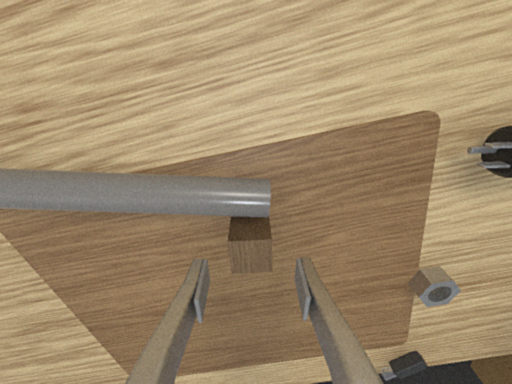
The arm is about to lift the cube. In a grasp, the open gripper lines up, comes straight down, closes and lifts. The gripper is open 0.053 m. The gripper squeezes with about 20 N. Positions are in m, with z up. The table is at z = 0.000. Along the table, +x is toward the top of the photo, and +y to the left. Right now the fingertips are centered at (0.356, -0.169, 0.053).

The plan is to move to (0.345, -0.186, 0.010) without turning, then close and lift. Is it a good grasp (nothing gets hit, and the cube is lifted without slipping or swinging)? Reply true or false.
false

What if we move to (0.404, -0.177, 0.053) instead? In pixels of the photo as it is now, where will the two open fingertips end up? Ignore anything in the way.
(215, 202) and (317, 201)

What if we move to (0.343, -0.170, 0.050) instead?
(213, 281) and (294, 280)

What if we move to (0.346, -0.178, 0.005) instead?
(230, 234) and (295, 233)

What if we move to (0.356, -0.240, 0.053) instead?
(324, 267) and (408, 266)

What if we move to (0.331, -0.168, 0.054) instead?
(210, 298) and (290, 297)

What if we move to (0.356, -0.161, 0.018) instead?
(205, 234) and (276, 233)

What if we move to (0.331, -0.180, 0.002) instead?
(233, 246) and (294, 245)
